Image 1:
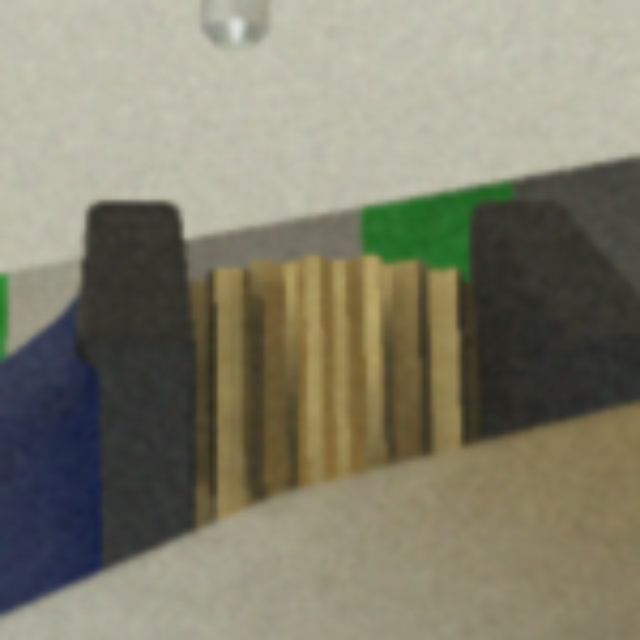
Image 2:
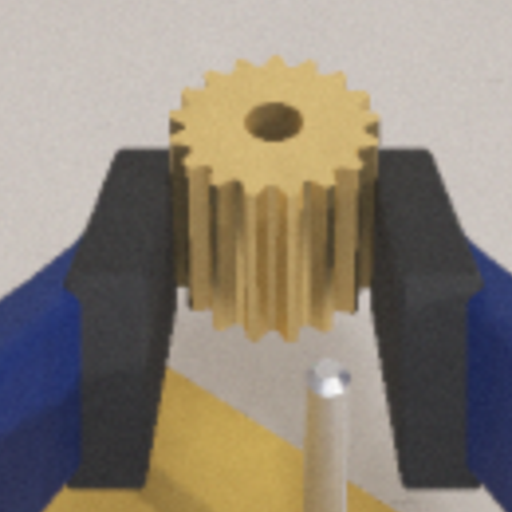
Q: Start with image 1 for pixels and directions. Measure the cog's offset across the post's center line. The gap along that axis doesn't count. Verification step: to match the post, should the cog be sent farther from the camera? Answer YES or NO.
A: YES
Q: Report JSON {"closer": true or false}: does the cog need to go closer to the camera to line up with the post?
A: {"closer": false}
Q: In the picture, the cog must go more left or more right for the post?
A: More left
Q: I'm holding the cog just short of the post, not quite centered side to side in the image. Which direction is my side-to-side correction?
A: Leftward.
